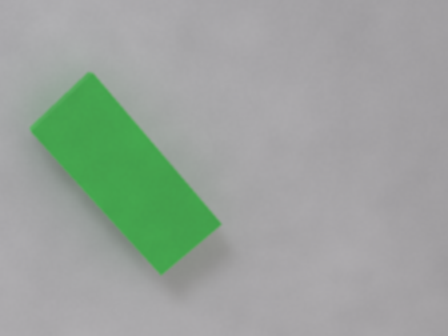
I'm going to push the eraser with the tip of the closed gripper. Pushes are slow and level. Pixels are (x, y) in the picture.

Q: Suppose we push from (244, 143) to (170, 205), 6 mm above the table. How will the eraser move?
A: It slides, and turns clockwise by about 30° (seen from above).
